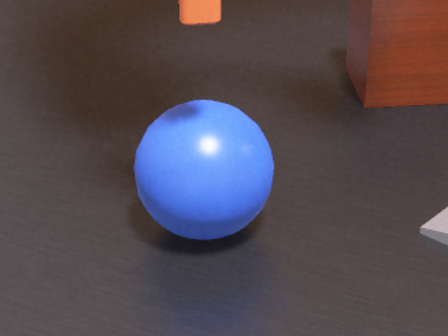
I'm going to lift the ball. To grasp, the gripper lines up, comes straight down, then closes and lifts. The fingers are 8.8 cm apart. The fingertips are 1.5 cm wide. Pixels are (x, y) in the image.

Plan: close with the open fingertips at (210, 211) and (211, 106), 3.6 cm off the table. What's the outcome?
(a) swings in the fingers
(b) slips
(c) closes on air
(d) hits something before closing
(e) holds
e
